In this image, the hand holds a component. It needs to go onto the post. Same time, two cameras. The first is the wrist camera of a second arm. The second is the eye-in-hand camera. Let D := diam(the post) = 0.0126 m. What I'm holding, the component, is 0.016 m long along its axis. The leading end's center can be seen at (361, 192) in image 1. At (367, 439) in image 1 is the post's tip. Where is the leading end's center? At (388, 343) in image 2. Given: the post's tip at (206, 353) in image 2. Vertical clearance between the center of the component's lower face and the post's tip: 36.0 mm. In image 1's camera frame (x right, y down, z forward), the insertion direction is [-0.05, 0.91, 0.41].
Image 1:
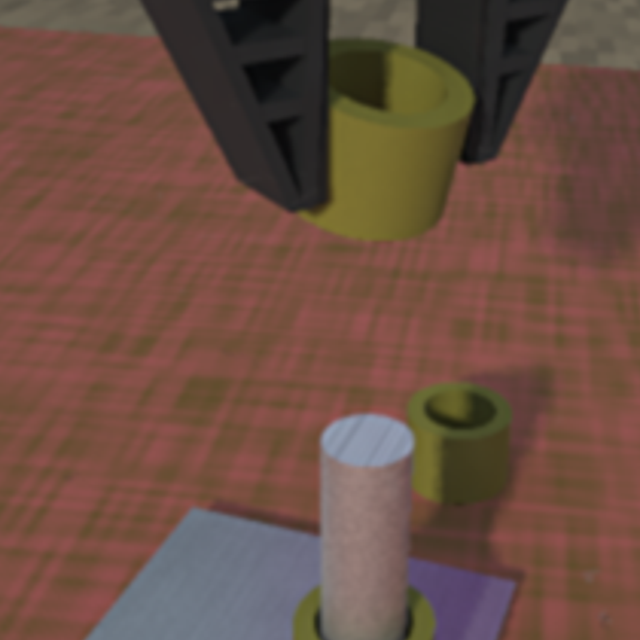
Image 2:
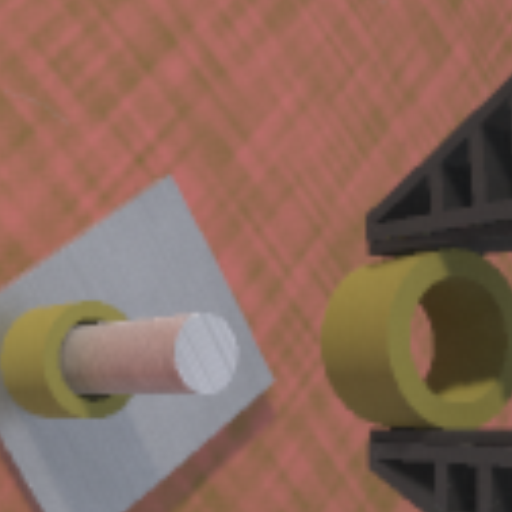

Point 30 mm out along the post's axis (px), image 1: (371, 241)
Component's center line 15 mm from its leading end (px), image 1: (384, 88)
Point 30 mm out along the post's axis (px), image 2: (344, 346)
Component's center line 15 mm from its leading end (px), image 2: (454, 339)
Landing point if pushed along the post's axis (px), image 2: (216, 352)
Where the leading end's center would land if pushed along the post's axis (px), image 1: (357, 433)
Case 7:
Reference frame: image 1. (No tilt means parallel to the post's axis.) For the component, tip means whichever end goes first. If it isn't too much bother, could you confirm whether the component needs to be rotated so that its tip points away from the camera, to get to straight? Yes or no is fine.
No
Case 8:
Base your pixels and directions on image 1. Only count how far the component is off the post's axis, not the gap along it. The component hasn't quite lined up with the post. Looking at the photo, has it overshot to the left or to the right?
It has overshot to the left.
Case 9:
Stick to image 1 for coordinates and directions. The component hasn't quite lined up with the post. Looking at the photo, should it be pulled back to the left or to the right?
It should be pulled back to the right.
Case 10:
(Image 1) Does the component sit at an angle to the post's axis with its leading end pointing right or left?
Left
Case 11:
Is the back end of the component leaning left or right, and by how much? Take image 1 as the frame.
Right, 9.5°
